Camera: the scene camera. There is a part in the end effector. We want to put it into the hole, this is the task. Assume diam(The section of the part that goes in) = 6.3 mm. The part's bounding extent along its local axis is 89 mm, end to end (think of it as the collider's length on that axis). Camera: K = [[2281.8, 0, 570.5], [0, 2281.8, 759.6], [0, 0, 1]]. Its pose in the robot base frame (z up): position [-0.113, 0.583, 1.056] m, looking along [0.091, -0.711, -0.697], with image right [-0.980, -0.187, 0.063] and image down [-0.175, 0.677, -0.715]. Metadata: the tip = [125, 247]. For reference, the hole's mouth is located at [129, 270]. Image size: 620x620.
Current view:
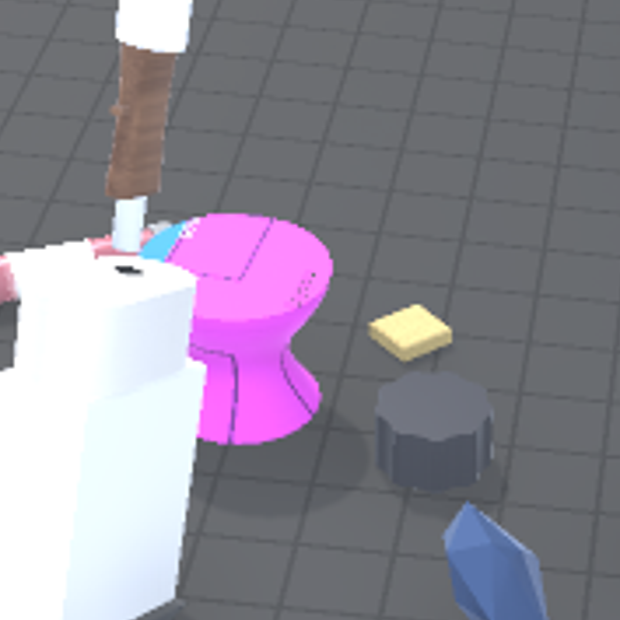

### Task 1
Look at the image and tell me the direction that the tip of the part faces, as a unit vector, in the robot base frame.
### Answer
[0.09, 0.31, -0.95]

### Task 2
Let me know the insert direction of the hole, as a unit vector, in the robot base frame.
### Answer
[0.08, 0.34, -0.94]

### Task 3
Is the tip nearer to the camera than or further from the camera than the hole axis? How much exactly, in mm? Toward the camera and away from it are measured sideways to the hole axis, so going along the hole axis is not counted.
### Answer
Can't tell exactly from this view: probably between 9.0 mm nearer and 4.0 mm further. A closer look or another angle would help.

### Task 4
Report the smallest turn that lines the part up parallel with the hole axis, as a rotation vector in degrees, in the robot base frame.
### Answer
[2, 0, 0]

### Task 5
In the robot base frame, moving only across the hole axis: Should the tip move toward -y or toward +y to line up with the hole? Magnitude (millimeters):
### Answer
Unclear from this view: somewhere between 8.0 mm -y and 3.0 mm +y. A closer look or another angle would help.
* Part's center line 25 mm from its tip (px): [139, 136]
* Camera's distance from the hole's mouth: 53.4 cm
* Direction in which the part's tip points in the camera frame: [-0.21, 0.87, 0.45]
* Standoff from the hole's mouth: 5.7 mm
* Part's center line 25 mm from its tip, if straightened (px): [139, 135]
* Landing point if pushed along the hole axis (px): [122, 272]
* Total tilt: 2°
